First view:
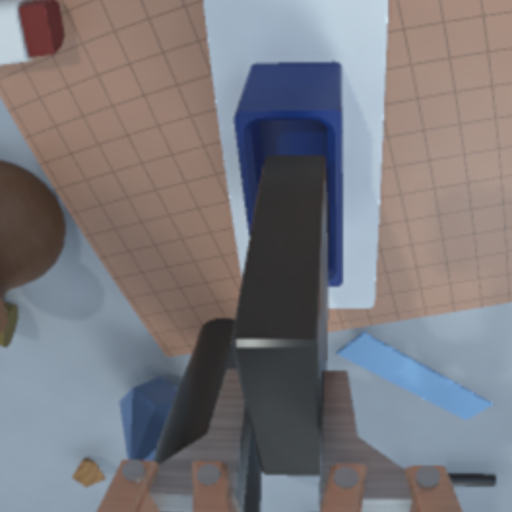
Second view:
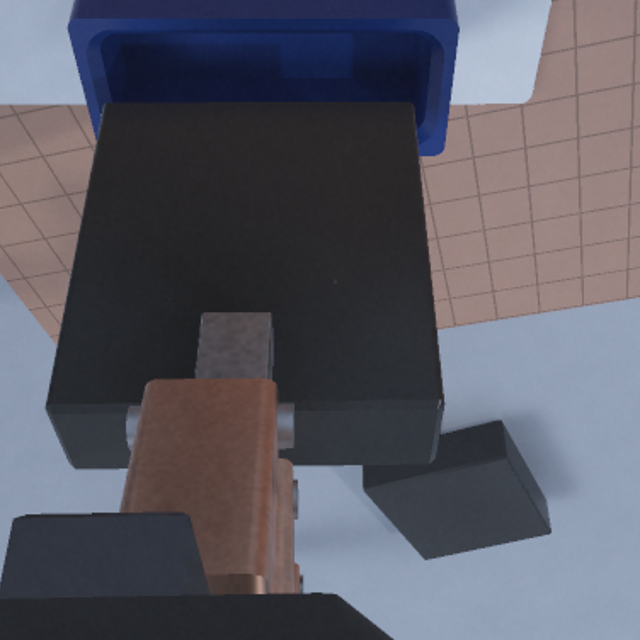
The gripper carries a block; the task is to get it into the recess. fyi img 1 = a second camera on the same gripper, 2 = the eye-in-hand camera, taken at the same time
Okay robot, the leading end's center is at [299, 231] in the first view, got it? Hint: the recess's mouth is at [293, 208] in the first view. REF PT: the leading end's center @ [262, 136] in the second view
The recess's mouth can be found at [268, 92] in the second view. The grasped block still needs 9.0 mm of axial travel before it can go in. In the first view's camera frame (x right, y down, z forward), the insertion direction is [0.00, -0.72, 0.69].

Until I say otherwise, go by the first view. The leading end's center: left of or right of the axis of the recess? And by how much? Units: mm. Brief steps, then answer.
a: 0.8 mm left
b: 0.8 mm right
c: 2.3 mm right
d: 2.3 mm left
Leading end at [299, 231], recess at [293, 208]
Gap along the axis ≈ 9.0 mm
Pushed straight in, it lands at [301, 211]
Its miss has a component of 8.0 px right
Scale that way ≈ 3.46 px/mm
Offset = 8.0 / 3.46 = 2.3 mm
Answer: c

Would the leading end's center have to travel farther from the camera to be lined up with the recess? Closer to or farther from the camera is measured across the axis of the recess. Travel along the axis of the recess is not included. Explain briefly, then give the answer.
The first view: leading end at [299, 231], recess at [293, 208]
The second view: leading end at [262, 136], recess at [268, 92]
Let g be the gap along the axis, d the offset away from the first view's camera, and s the offset to the right in the first view
s ≈ 2.3 mm
In the first view it looks 6.0 mm out along the axis: 0.61 g + 0.79 d - 0.01 s = 6.0
In the second view it looks -0.9 mm across the axis (right is positive): -1.0 d - 0.04 s = -0.9
Solving: g = 8.8 mm, d = 0.8 mm
Answer: no
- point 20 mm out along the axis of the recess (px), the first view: [288, 254]
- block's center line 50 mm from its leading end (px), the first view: [287, 376]
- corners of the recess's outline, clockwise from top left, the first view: [249, 124], [327, 123], [330, 278], [266, 278]
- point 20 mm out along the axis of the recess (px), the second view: [266, 170]
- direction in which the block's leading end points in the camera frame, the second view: [-0.03, -0.82, 0.57]
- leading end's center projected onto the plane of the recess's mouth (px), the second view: [263, 103]
